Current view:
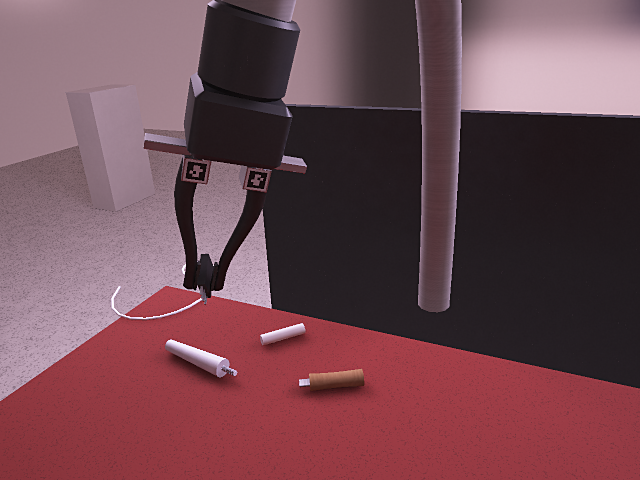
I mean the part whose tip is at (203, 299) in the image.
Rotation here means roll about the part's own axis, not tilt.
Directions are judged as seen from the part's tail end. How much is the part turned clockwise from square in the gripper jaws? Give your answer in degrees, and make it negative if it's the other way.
+22
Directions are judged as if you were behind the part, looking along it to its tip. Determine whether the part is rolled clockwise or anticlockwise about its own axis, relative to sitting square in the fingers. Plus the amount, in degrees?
Clockwise, 22°
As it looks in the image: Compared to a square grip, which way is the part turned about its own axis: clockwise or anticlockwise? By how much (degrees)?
Anticlockwise, 22°
